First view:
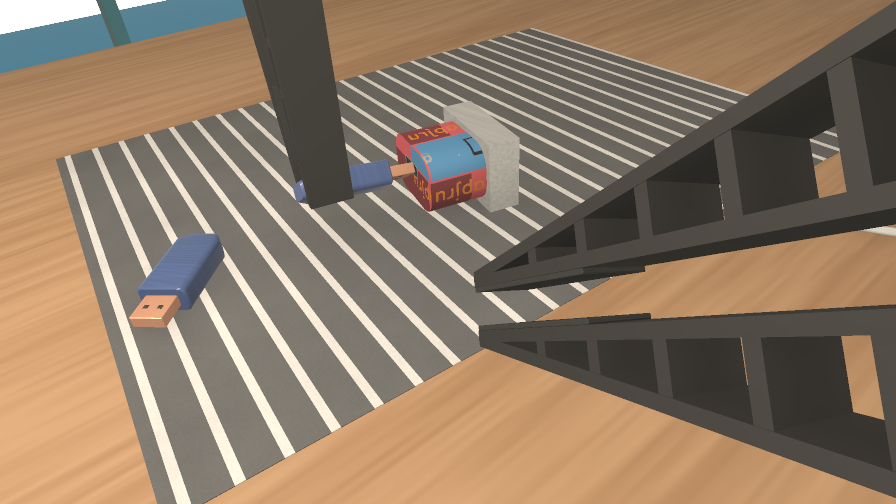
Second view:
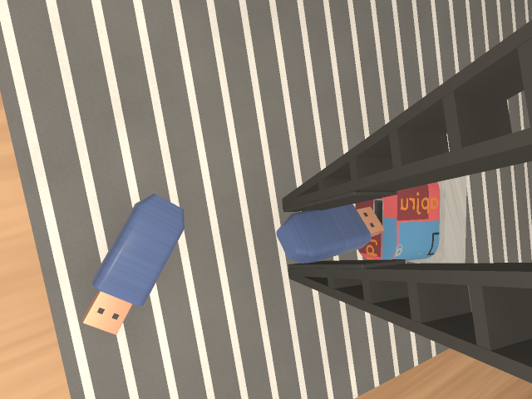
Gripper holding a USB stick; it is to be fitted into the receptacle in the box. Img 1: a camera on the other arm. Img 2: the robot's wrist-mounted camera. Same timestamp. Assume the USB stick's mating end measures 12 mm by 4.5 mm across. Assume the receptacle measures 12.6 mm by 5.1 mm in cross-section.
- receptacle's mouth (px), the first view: [411, 166]
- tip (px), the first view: [408, 170]
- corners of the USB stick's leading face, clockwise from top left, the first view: [402, 167], [413, 161], [415, 172], [404, 177]
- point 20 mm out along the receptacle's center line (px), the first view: [367, 178]
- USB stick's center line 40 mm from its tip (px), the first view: [319, 187]
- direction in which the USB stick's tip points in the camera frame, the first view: [0.86, -0.24, 0.45]
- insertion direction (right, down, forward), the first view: [0.91, -0.29, 0.30]
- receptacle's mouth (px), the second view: [378, 214]
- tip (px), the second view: [374, 220]
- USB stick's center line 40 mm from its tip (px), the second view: [304, 237]
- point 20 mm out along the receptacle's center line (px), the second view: [341, 216]
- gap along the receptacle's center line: 2.2 mm
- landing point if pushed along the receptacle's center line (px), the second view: [378, 220]
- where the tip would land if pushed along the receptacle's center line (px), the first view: [413, 168]
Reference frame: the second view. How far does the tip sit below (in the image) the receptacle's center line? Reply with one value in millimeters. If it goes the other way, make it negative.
2.5
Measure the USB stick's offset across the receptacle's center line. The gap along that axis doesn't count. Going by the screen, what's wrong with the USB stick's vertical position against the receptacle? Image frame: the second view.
It's low
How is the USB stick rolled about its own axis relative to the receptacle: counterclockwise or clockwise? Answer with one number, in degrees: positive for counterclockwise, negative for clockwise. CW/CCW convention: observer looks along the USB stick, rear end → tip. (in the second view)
35.4
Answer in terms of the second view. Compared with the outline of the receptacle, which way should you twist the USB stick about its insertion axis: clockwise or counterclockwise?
Twist it clockwise.
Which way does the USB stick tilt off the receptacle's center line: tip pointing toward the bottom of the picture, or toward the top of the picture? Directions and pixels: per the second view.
up
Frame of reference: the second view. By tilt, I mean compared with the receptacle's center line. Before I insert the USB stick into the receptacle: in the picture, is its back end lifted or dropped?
Dropped
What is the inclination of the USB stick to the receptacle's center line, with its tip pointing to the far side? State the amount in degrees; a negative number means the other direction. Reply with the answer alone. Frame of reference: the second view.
6.5
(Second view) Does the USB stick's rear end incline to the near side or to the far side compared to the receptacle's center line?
near side
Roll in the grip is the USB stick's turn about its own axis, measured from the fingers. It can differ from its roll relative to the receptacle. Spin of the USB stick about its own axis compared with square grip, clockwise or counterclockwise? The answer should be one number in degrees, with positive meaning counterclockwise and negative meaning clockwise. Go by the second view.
25.6
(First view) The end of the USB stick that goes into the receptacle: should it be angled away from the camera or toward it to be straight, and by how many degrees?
Toward the camera, 9.3°
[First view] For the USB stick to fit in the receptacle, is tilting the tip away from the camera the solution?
No
